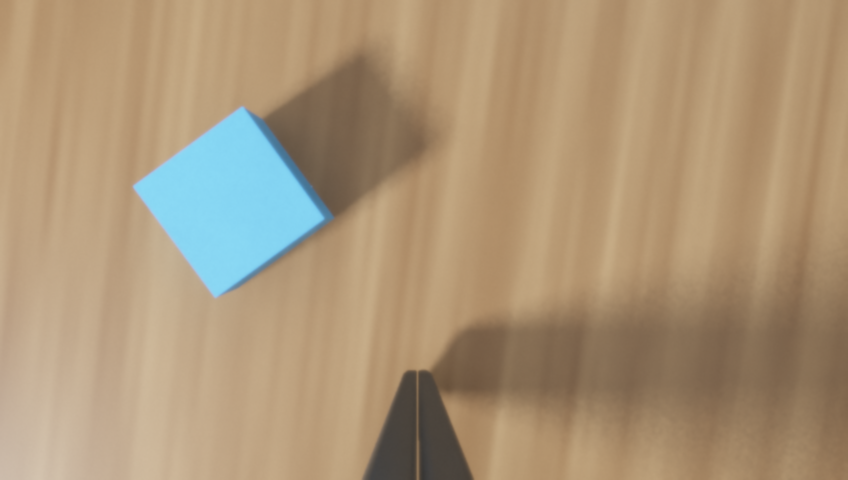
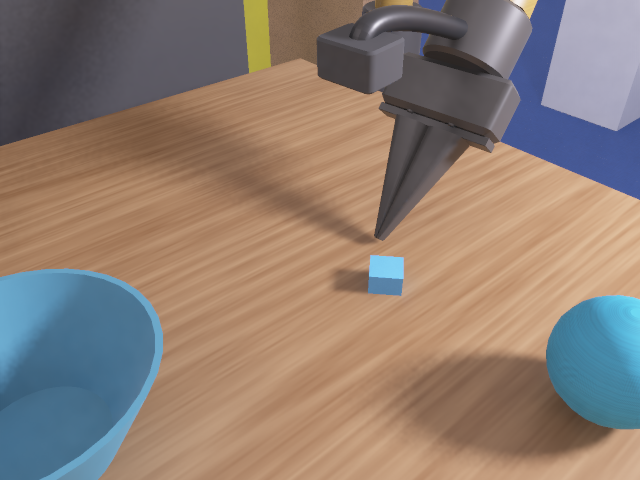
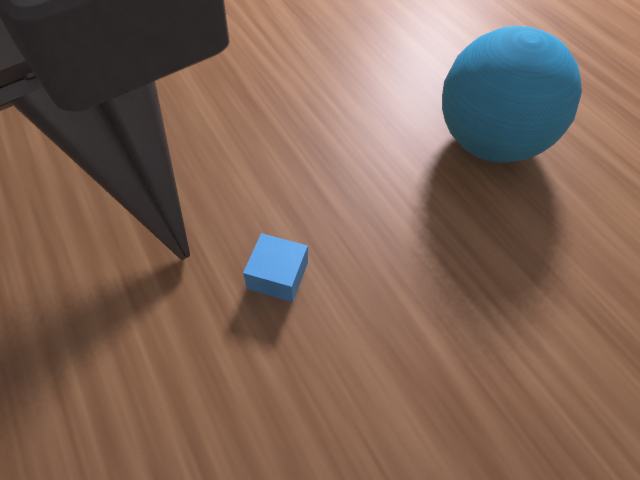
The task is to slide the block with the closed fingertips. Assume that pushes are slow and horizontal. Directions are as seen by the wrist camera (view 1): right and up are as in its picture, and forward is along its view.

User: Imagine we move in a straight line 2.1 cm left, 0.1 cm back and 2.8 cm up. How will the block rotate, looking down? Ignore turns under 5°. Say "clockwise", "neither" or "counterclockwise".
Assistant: counterclockwise
